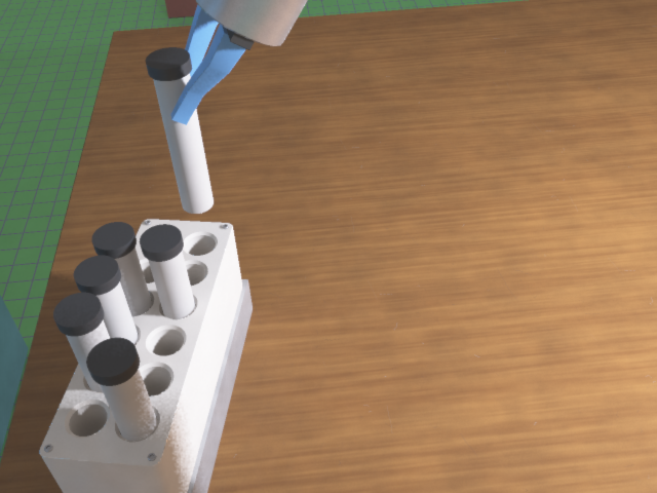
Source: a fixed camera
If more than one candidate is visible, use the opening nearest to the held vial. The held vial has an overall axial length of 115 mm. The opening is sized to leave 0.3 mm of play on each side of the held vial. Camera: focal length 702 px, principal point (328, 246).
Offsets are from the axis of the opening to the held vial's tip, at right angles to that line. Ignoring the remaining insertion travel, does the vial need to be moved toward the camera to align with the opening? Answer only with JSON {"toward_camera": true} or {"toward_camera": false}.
{"toward_camera": false}
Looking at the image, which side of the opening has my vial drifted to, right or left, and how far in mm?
Right, 4.5 mm
